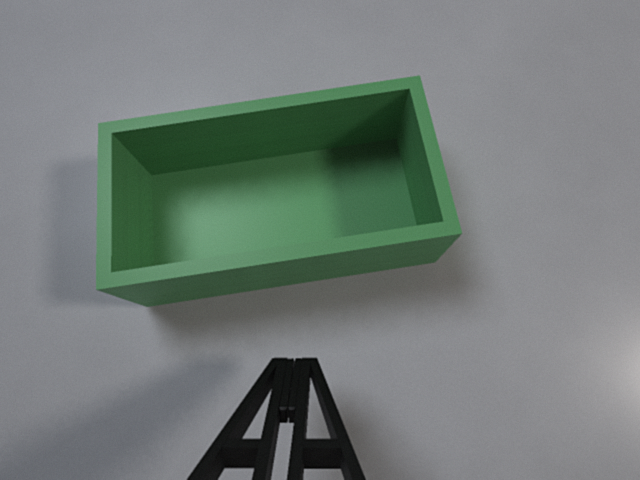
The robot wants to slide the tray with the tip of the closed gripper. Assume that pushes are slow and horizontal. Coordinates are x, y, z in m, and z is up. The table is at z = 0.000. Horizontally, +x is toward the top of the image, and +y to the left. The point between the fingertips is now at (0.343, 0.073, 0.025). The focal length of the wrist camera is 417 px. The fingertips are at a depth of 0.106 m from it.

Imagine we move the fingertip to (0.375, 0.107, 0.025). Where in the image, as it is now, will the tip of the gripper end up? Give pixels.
(177, 245)

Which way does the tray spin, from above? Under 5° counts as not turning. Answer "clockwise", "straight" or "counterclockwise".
clockwise
